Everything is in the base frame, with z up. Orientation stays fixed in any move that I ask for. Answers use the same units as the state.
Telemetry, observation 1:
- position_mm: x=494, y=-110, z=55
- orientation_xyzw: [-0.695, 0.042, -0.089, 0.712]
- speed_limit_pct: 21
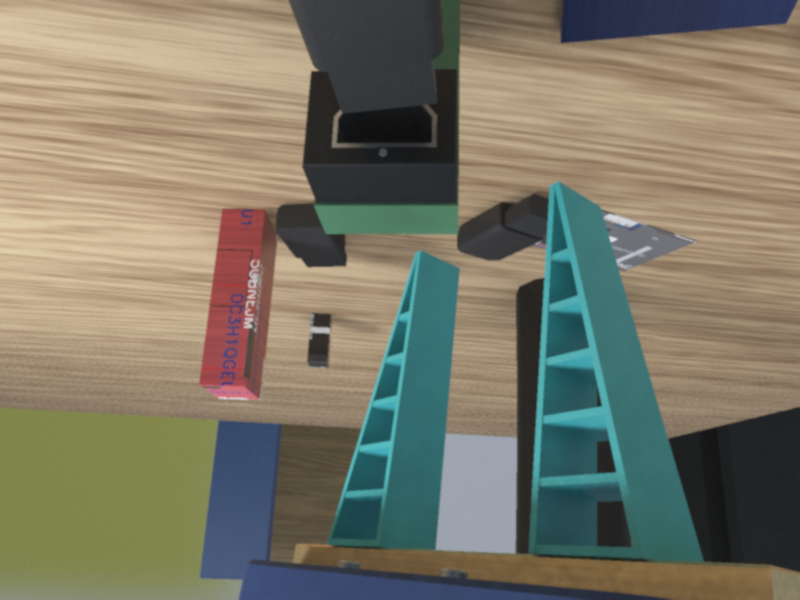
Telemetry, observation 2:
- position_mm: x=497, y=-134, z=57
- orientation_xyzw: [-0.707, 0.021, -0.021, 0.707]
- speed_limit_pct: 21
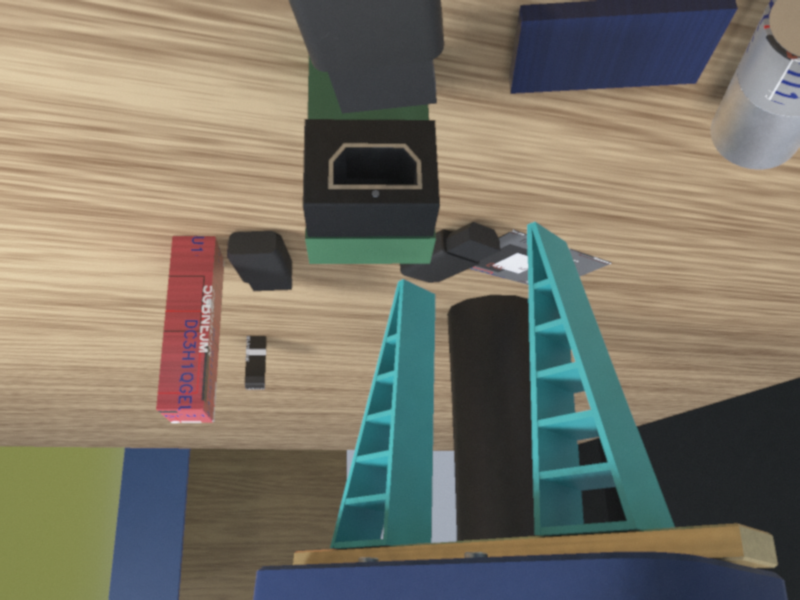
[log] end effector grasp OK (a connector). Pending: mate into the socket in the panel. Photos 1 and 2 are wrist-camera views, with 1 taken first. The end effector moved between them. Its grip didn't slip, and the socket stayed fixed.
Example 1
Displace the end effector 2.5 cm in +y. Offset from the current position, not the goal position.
x=0, y=25, z=0
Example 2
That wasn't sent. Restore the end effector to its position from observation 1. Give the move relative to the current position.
x=-3, y=24, z=-2
